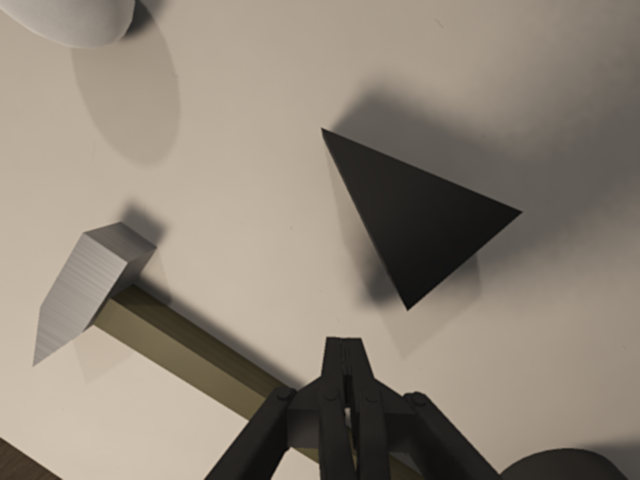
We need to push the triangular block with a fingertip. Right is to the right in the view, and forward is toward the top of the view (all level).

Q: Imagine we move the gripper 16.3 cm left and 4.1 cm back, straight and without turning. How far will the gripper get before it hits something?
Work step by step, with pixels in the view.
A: Path of the gripper's tip: [342, 352] to [22, 413]
Height above the table: 3.2 cm to 3.2 cm
Nothing is in the way.
Answer: All the way

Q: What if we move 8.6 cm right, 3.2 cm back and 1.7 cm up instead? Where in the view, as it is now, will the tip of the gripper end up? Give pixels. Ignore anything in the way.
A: [549, 448]
